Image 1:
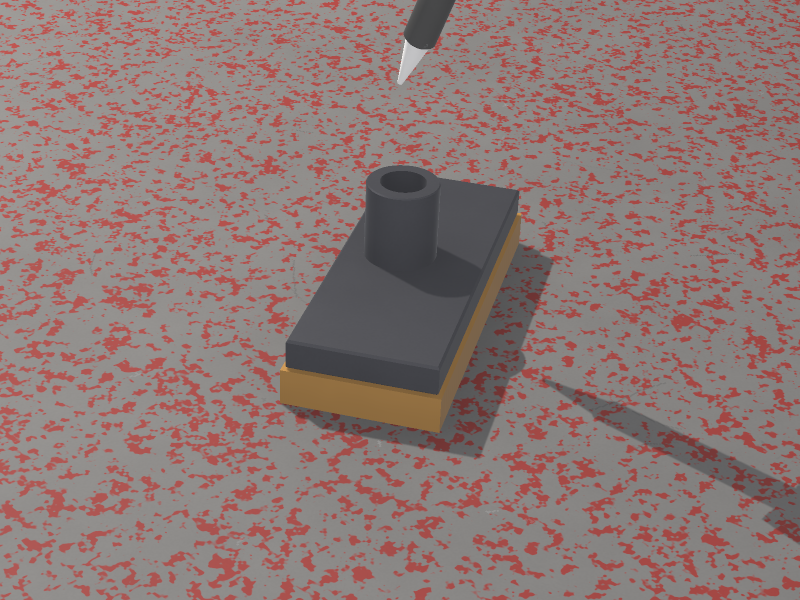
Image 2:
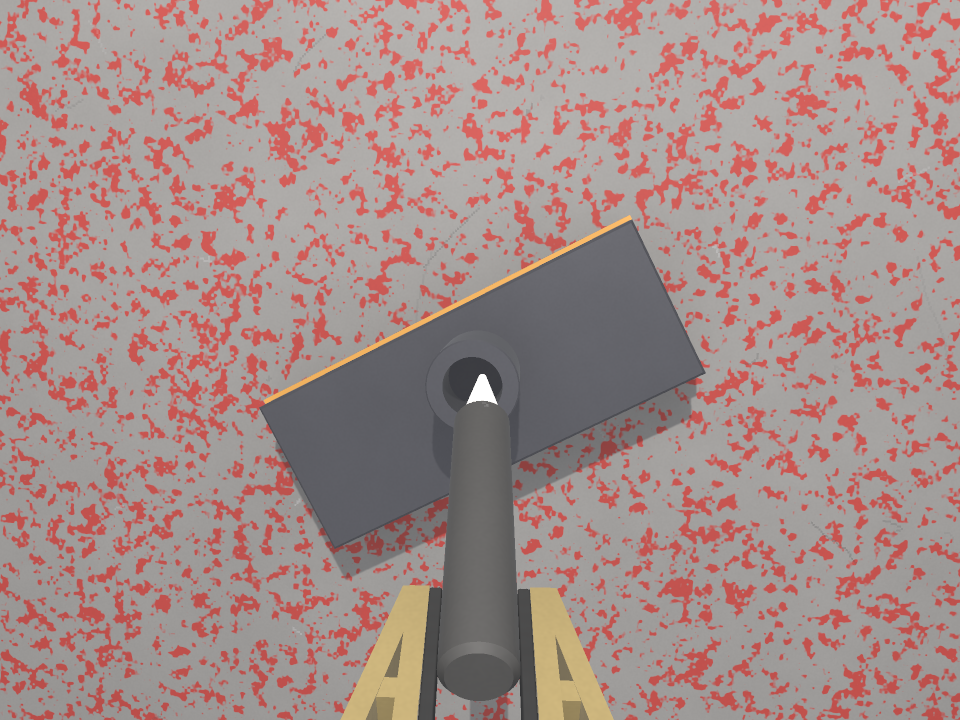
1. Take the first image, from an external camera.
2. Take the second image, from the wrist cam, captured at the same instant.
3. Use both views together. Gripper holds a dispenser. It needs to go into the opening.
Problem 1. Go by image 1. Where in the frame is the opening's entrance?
[403, 181]
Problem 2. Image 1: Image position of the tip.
[399, 83]
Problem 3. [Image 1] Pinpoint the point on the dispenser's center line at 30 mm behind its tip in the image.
[431, 11]
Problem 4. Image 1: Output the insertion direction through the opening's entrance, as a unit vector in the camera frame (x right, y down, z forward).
[-0.04, 0.85, 0.52]
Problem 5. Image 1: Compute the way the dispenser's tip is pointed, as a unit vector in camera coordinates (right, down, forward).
[-0.34, 0.68, 0.66]
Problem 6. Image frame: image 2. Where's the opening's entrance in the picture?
[472, 386]
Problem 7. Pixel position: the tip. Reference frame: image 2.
[482, 377]
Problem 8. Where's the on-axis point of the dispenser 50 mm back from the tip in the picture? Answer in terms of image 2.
[480, 525]
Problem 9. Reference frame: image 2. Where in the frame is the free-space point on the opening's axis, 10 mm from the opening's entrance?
[469, 393]
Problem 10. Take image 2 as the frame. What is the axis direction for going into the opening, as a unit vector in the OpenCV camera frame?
[0.07, -0.13, 0.99]
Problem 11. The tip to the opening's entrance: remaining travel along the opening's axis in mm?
32.4 mm
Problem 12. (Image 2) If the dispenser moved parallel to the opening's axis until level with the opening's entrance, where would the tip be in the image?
[488, 359]
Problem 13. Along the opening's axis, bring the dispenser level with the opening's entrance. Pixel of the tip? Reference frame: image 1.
[395, 170]
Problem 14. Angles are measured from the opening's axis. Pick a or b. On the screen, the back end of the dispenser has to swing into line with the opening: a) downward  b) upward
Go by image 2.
b
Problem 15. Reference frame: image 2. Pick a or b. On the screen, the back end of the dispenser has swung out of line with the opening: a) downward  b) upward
a
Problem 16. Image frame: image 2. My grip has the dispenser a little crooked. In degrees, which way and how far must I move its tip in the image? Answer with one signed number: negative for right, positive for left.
-2.4°
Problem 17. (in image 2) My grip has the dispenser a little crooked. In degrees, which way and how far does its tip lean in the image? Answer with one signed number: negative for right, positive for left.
2.4°
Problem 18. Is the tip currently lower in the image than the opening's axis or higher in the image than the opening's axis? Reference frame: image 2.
Higher
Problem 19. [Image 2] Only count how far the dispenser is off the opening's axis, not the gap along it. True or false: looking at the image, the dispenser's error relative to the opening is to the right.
True
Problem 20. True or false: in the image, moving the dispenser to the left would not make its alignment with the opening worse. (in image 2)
True
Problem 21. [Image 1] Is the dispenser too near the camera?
No
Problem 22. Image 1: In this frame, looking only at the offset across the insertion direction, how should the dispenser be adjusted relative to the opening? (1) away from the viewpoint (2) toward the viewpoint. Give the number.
2
